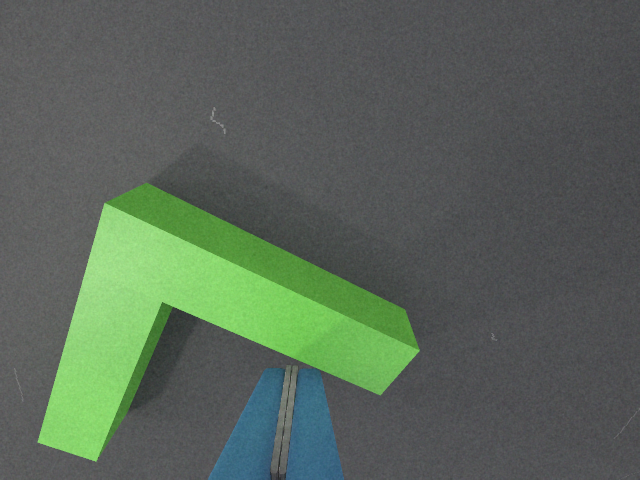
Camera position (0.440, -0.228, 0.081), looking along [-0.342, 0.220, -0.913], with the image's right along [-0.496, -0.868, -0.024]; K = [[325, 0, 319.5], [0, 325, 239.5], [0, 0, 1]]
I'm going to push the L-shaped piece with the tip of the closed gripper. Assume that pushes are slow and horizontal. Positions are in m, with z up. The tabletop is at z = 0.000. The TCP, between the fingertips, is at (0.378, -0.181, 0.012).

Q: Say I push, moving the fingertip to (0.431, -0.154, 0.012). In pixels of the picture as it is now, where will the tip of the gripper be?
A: (91, 286)

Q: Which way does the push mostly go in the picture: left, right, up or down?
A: left

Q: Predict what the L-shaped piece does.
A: It slides along with almost no turn.

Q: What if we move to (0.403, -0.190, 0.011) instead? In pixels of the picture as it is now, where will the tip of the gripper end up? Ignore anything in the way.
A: (271, 306)

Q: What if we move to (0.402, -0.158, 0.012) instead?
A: (176, 358)

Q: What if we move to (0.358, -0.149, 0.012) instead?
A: (240, 454)
